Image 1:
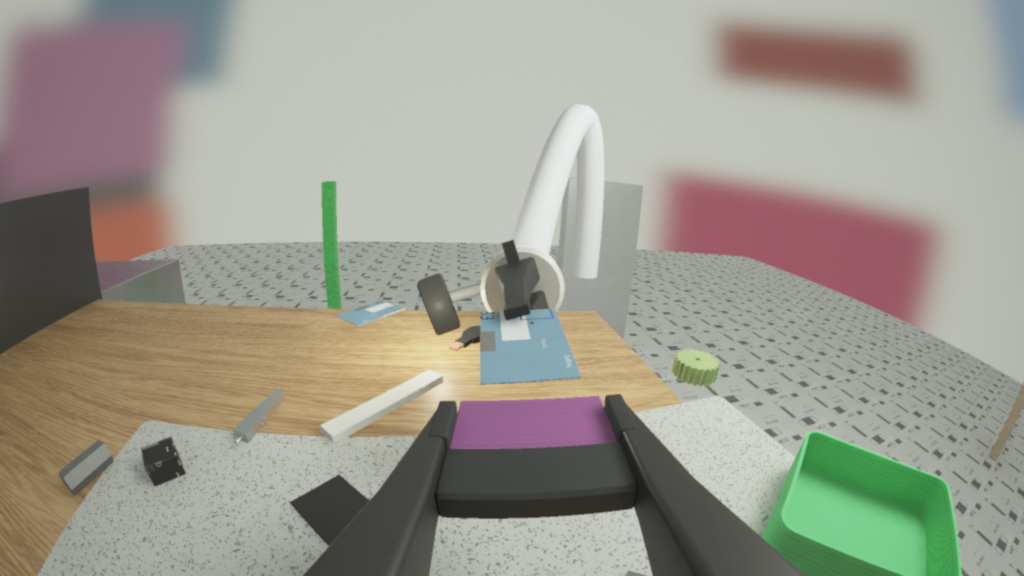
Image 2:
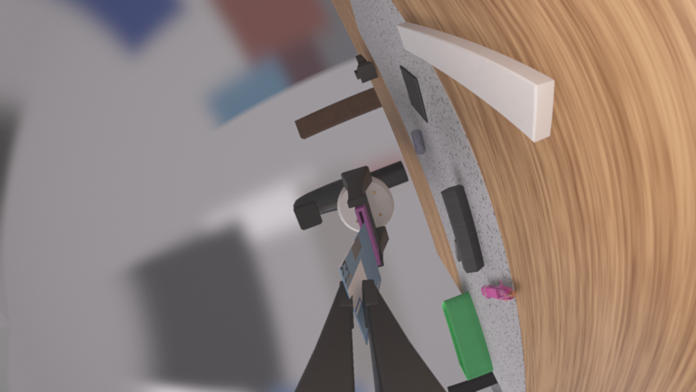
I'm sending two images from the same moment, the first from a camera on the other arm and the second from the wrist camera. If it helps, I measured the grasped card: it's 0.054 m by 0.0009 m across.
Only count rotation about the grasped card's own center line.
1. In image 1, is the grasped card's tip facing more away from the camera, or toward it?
toward
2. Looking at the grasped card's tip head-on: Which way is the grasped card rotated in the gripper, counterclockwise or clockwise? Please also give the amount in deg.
clockwise, 15°
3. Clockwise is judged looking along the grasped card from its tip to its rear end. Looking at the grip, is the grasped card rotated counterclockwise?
no
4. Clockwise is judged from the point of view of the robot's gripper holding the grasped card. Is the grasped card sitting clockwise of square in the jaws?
no
